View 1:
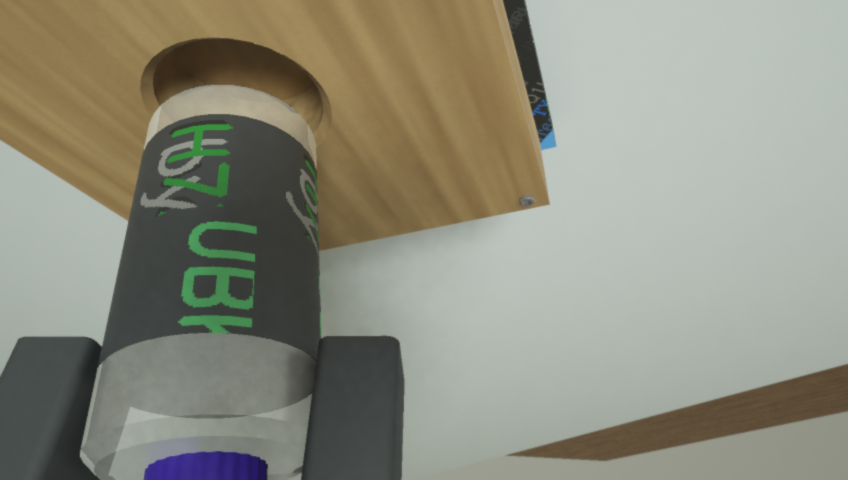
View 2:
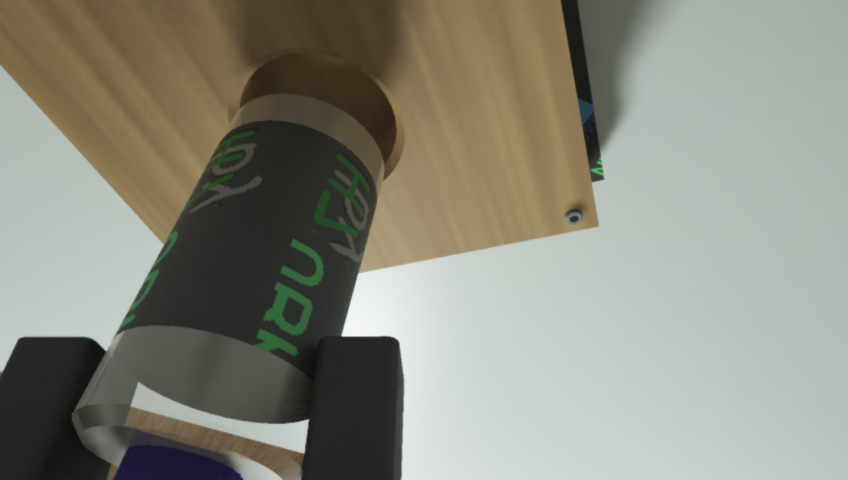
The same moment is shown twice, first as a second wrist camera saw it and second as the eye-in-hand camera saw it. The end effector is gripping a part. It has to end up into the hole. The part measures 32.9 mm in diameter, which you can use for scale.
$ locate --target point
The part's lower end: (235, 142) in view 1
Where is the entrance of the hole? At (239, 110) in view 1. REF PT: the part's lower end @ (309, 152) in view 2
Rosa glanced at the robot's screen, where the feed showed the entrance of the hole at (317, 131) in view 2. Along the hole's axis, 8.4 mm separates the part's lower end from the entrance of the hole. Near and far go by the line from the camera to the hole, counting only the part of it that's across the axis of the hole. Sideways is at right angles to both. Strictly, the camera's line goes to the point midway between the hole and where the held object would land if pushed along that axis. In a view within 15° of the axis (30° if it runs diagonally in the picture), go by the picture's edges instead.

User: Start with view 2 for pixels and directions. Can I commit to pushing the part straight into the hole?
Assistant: Not yet. Swing the part's back end 3° to the right and 8° toward the viewer, pivoting on its leading end. Then push it straight in.
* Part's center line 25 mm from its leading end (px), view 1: (227, 239)
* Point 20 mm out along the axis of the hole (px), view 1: (227, 187)
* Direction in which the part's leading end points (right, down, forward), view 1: [-0.12, -0.81, 0.57]
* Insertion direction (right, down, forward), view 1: [-0.03, -0.88, 0.48]
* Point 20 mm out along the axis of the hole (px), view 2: (298, 189)
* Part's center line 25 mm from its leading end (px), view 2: (273, 244)
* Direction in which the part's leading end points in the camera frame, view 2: [0.15, -0.78, 0.61]
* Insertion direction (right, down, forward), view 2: [0.06, -0.71, 0.70]
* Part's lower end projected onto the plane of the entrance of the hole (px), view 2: (316, 129)
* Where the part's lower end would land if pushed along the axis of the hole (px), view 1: (240, 111)
